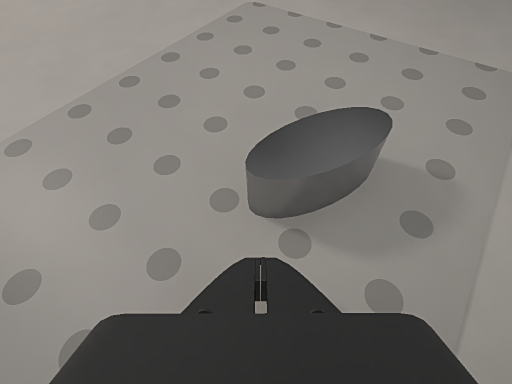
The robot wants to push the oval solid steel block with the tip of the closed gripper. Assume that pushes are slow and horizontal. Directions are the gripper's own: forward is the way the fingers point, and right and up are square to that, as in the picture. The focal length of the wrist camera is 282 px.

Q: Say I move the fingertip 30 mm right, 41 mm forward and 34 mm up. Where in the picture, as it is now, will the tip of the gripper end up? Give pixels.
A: [307, 183]

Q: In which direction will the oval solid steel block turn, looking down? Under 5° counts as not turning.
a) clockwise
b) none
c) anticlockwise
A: a
